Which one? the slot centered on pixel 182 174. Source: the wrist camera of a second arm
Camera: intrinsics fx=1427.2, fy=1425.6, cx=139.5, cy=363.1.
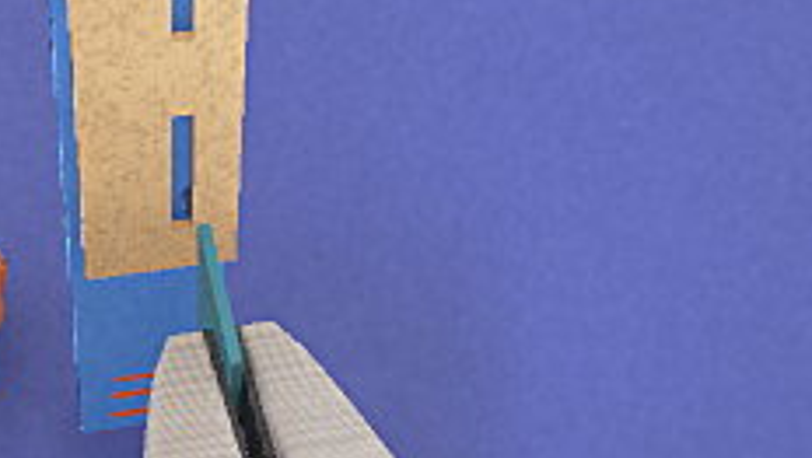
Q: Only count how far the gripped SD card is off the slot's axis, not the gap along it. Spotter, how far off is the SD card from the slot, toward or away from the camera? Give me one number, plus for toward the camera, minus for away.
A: -15.5 mm

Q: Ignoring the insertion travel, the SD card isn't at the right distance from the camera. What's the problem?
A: It's too far from the camera.

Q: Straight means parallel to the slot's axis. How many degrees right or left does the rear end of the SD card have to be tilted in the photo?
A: 2.6° right.
